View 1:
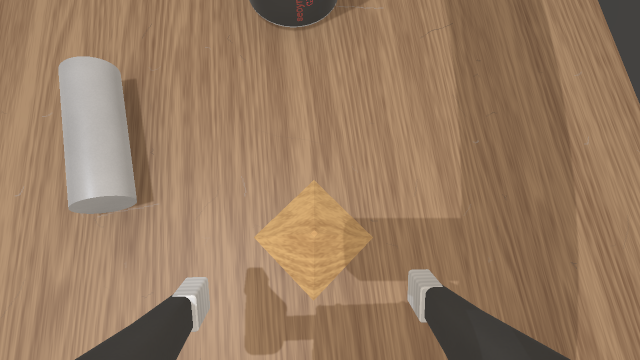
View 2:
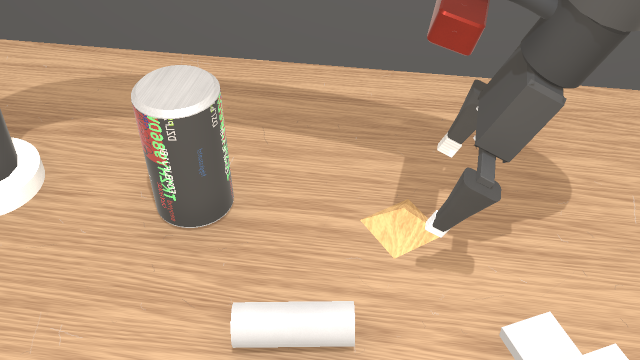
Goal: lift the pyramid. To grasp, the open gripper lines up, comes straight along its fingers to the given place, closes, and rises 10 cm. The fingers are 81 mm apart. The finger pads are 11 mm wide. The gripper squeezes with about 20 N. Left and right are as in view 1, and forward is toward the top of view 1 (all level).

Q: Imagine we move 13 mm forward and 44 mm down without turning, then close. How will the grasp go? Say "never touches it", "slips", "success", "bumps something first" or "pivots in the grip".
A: slips

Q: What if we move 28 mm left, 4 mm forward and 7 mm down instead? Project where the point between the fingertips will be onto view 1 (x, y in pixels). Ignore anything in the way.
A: (243, 278)

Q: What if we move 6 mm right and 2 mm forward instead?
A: (323, 284)

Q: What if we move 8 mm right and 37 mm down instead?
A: (324, 284)

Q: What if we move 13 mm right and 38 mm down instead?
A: (334, 284)

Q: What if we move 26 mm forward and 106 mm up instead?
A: (312, 105)

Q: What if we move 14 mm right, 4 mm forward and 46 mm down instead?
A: (334, 277)

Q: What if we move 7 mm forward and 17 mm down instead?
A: (309, 271)
